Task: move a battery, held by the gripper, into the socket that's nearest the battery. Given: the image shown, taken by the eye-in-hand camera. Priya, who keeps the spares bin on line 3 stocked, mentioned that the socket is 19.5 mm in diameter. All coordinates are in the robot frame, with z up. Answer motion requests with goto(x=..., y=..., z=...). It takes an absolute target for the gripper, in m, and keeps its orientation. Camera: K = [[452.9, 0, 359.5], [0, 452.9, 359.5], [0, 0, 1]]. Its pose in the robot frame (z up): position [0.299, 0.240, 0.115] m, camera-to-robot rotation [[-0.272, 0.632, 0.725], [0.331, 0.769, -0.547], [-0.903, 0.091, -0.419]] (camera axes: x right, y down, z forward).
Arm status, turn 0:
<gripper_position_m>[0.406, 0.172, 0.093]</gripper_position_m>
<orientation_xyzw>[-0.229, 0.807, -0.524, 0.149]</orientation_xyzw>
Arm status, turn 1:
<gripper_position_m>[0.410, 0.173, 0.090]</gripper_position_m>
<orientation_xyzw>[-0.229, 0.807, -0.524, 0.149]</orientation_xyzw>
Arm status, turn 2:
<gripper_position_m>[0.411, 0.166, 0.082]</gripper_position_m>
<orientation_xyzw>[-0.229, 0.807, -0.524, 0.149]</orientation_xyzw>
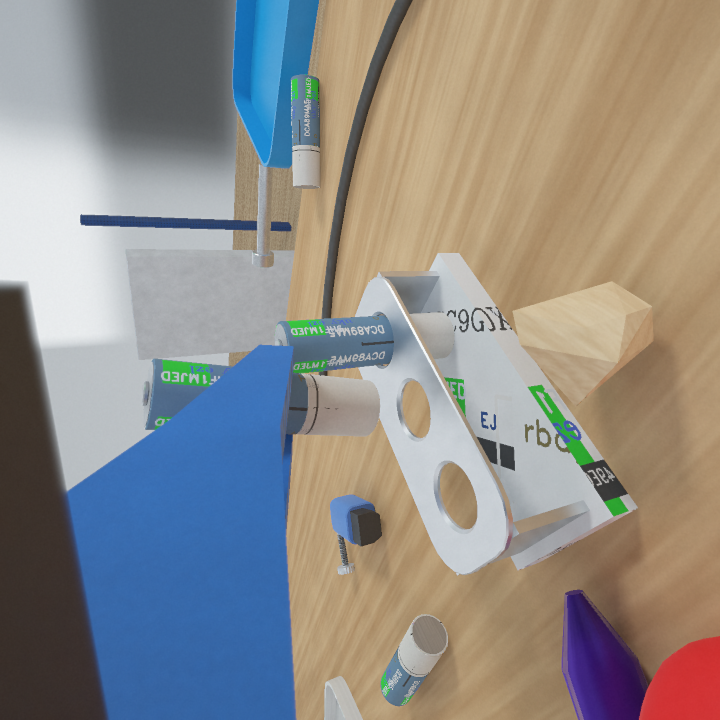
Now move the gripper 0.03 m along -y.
goto(x=0.411, y=0.136, z=0.082)
